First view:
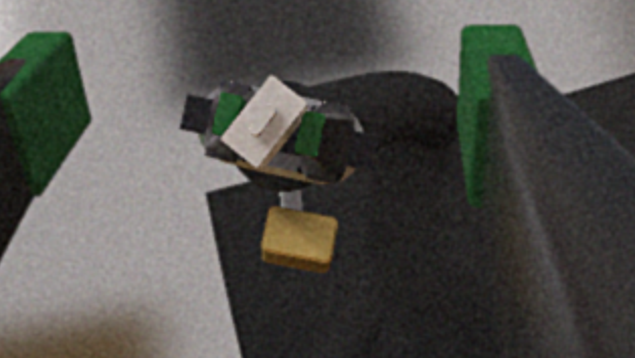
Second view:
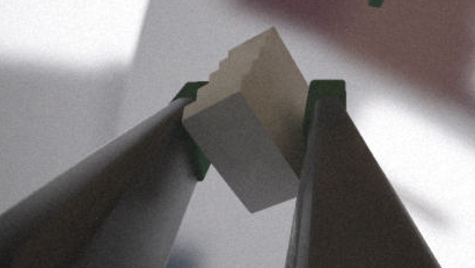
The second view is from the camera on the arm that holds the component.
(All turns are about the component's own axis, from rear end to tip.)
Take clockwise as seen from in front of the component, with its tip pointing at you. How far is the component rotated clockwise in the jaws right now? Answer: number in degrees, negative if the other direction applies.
25.9
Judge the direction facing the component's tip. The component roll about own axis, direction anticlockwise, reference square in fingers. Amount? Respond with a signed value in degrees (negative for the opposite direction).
-25.9
